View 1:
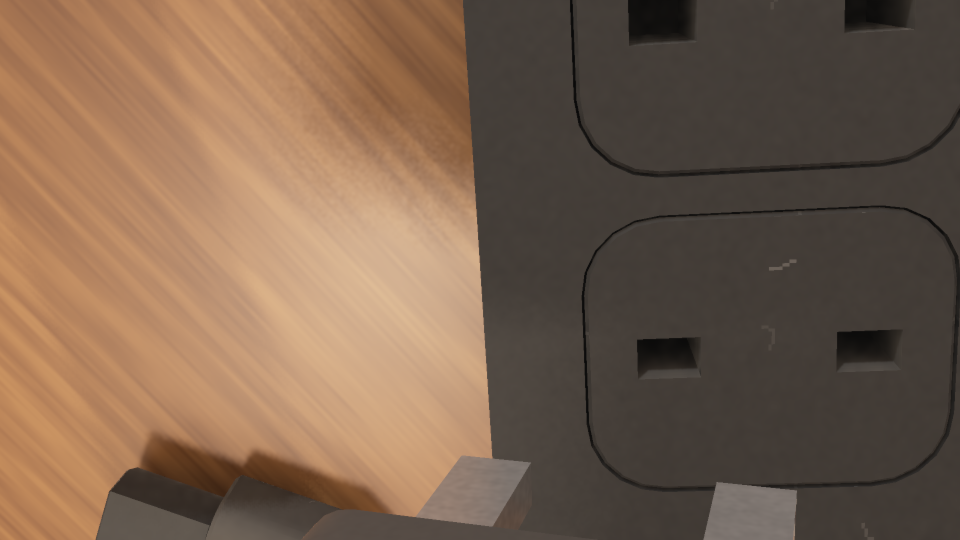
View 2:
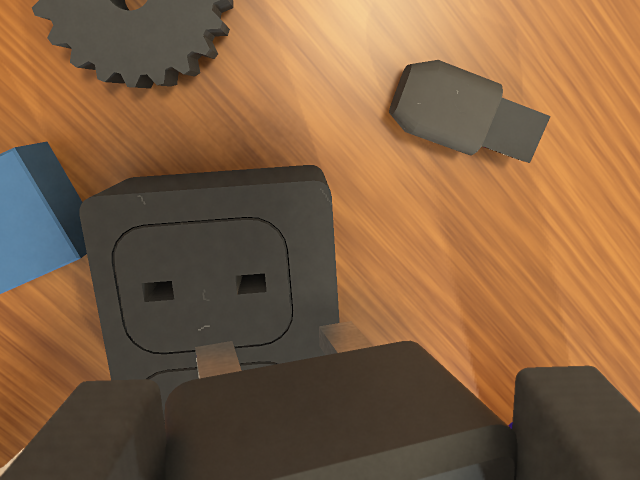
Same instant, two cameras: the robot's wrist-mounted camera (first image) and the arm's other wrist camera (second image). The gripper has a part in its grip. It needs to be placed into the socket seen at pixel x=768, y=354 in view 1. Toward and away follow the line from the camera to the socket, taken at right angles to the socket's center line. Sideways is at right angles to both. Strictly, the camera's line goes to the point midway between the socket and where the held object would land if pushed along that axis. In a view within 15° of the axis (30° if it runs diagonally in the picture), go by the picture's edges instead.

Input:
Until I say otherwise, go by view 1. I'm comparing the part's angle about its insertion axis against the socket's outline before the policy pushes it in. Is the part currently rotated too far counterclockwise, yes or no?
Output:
No.
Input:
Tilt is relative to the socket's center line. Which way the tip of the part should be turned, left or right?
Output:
It should be turned to the left.
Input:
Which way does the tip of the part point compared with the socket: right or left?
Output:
Right
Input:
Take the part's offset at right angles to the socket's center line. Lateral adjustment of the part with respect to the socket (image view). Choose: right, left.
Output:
Right
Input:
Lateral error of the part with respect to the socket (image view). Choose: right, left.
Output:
Left
